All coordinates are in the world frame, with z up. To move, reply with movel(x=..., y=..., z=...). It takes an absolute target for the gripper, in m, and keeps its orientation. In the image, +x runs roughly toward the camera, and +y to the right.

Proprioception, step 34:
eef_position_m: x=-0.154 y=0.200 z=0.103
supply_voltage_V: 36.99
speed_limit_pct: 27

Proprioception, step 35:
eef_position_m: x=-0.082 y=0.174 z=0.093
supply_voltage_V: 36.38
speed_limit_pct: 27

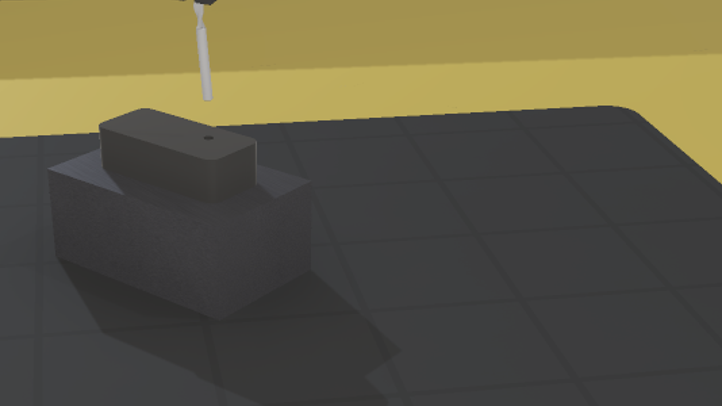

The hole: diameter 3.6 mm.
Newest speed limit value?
27%
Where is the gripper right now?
x=-0.082 y=0.174 z=0.093
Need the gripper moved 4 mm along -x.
movel(x=-0.086, y=0.174, z=0.093)
